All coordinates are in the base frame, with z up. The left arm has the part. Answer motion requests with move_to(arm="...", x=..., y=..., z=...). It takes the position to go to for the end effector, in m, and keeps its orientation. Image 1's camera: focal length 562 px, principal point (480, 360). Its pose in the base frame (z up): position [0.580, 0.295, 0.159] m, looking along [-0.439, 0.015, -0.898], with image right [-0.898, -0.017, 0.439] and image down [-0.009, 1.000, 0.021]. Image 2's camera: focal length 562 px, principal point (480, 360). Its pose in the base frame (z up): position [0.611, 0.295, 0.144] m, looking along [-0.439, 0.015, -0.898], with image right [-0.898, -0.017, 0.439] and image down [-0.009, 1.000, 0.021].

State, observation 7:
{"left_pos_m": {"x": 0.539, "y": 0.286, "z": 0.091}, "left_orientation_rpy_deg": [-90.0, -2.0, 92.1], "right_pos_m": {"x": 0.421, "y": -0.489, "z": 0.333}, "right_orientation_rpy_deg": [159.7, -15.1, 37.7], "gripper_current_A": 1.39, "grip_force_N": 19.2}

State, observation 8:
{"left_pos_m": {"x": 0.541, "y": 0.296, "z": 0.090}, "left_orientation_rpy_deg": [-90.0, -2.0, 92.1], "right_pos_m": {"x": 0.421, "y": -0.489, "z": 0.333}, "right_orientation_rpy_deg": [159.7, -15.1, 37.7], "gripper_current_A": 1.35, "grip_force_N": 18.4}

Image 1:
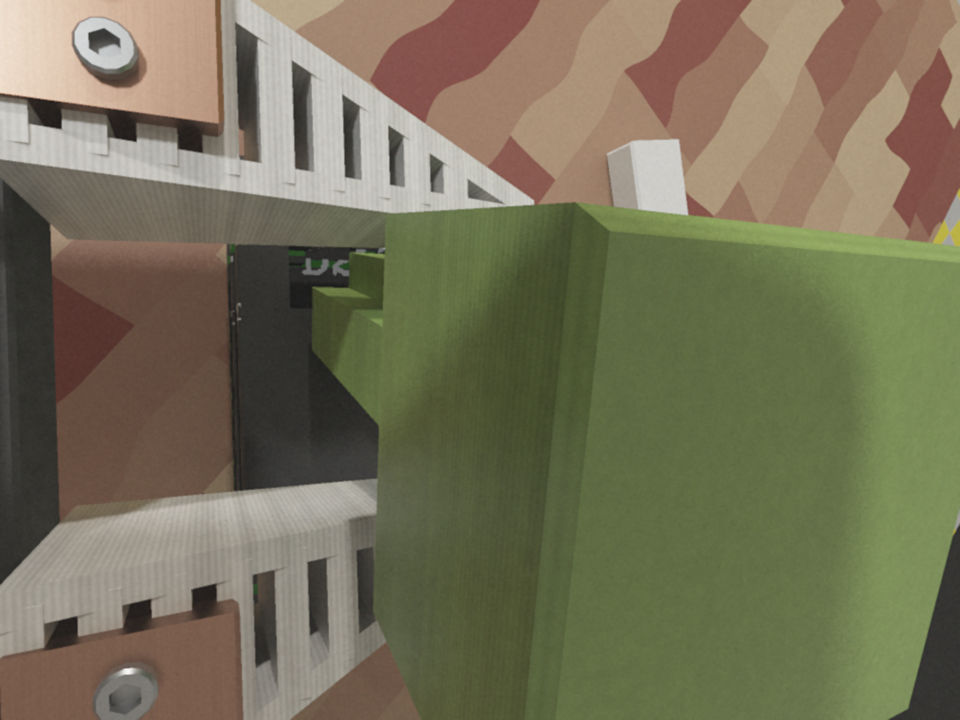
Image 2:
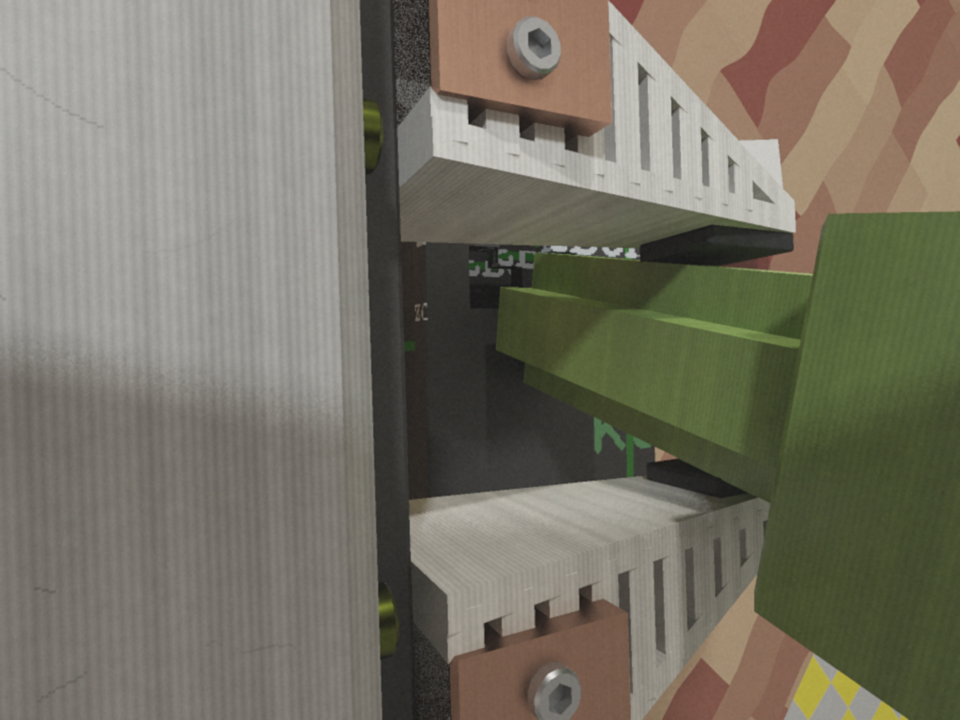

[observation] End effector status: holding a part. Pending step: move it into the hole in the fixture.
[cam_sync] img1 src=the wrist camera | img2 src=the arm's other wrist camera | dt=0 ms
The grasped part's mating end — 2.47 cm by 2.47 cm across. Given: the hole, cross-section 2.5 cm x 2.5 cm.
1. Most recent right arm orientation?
[159.7, -15.1, 37.7]
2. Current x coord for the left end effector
0.541 m
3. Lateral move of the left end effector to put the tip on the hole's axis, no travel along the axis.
move_to(arm="left", x=0.544, y=0.288, z=0.090)
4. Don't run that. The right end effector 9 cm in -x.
move_to(arm="right", x=0.331, y=-0.489, z=0.333)
